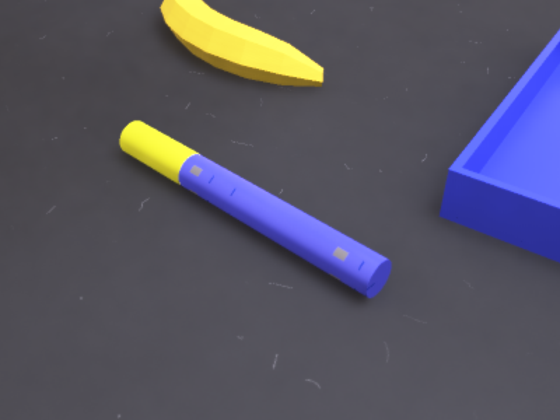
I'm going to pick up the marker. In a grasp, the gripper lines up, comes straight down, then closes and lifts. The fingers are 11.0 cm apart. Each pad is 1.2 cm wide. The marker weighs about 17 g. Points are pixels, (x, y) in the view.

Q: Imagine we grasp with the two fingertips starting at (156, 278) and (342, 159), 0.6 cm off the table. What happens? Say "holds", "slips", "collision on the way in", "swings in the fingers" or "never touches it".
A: holds
